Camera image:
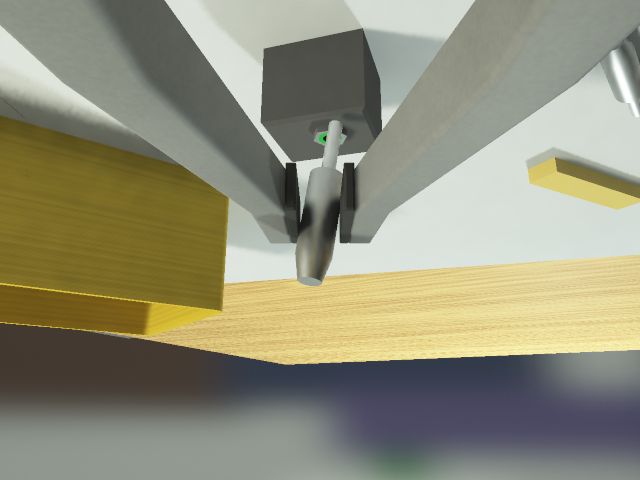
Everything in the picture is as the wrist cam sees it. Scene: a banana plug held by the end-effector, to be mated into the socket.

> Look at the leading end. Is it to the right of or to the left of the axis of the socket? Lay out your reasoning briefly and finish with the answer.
Leading end at [336, 123], socket at [330, 138]
Gap along the axis ≈ 0.4 mm
Pushed straight in, it lands at [336, 121]
Its miss has a component of 6.1 px to the right
Scale that way ≈ 3.38 px/mm
Offset = 6.1 / 3.38 = 1.8 mm
Answer: right

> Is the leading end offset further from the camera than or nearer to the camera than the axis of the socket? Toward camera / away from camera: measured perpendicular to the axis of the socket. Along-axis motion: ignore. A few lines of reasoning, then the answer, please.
Leading end at [336, 123], socket at [330, 138]
Gap along the axis ≈ 0.4 mm
Pushed straight in, it lands at [336, 121]
Its miss has a component of 16.5 px nearer to the camera
Scale that way ≈ 1.72 px/mm
Offset = 16.5 / 1.72 = 9.6 mm
Answer: nearer

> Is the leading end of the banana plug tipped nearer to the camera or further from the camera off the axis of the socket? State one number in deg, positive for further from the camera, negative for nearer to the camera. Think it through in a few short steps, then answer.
Leading end at [336, 123]
30 mm back along its center line: [320, 215]
If it were straight, that would be at [336, 221]
The difference has a component of 4.4 px nearer to the camera
At about 1.32 px/mm, that's 4.4 / 1.32 = 3.3 mm
Its rear end leans asin(3.3 / 30) = 6° that way, so its leading end points further from the camera
Answer: +6

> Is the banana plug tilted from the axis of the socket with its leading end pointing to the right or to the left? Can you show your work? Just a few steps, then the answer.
Leading end at [336, 123]
30 mm back along its center line: [320, 215]
If it were straight, that would be at [336, 221]
The difference has a component of 16.2 px to the left
At about 3.75 px/mm, that's 16.2 / 3.75 = 4.3 mm
Its rear end leans asin(4.3 / 30) = 8° that way, so its leading end points to the right
Answer: right

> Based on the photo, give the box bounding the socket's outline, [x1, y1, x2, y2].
[322, 134, 337, 142]

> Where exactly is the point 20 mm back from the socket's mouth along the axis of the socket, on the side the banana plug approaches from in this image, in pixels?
[330, 199]

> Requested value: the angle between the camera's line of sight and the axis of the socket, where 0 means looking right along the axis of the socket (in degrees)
61 degrees

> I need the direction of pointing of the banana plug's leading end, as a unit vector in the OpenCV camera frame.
[0.15, -0.90, 0.41]

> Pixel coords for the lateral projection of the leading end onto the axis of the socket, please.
[330, 139]
